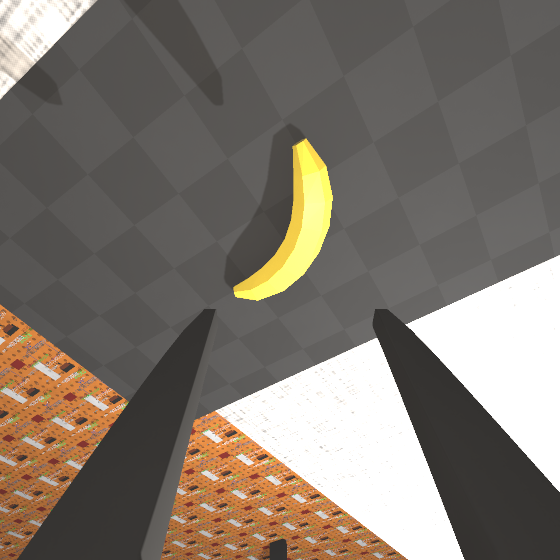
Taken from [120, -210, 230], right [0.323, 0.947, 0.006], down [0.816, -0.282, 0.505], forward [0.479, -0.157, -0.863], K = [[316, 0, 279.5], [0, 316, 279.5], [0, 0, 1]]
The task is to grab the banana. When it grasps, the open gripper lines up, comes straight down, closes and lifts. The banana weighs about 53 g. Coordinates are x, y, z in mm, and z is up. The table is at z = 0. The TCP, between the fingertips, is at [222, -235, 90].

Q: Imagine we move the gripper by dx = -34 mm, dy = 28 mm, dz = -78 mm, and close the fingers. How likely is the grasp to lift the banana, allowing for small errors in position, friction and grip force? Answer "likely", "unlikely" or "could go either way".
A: could go either way

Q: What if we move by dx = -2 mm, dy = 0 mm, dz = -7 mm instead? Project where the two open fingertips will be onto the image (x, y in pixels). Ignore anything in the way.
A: [217, 305] and [369, 305]

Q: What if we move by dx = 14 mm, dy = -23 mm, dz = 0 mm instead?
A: [190, 345] and [338, 345]

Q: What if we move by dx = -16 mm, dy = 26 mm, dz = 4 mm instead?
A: [250, 282] and [421, 282]

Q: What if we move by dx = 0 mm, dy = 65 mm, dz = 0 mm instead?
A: [332, 283] and [498, 283]

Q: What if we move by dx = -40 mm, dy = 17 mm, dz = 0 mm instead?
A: [215, 244] and [393, 244]

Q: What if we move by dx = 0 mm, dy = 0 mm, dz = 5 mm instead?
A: [215, 322] and [376, 322]

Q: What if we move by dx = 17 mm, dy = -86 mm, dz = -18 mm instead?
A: [114, 352] and [243, 352]

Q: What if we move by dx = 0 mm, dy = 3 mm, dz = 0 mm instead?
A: [221, 315] and [378, 315]
